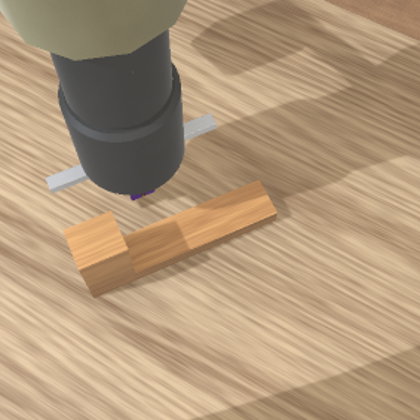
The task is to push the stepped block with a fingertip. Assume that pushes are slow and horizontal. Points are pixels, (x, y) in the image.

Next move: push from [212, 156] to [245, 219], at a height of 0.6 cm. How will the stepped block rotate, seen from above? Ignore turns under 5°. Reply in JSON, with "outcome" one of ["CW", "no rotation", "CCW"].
{"outcome": "CW"}

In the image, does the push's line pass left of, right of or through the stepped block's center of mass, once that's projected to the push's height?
Right of it

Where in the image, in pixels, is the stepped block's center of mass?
[145, 243]

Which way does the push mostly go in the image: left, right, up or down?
down
